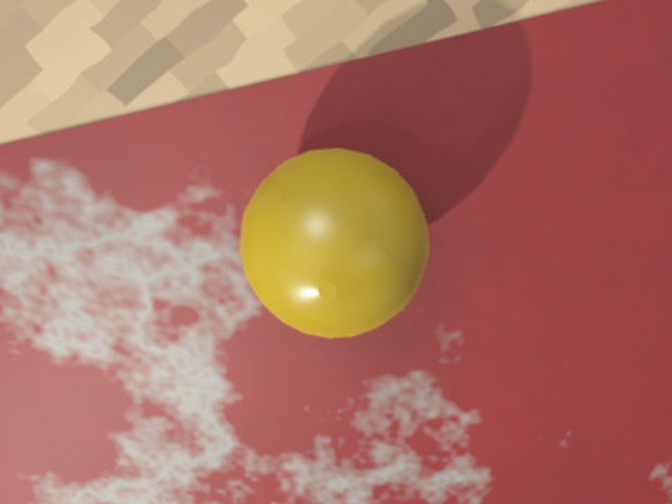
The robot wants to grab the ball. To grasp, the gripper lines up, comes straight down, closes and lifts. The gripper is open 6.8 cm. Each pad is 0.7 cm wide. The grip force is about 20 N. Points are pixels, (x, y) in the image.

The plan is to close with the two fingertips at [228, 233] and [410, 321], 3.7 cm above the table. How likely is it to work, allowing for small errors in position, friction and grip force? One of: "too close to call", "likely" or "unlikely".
likely
